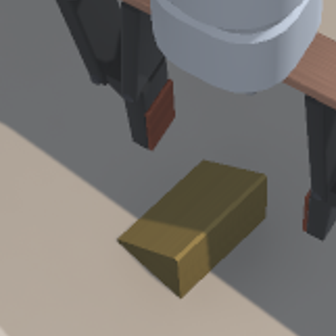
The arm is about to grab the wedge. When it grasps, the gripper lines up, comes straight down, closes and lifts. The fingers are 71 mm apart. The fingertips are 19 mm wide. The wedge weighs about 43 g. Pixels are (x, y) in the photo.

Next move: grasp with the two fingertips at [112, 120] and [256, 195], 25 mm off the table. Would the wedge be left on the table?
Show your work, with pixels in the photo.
Way in: a finger hits the wedge at [255, 182].
Answer: Yes
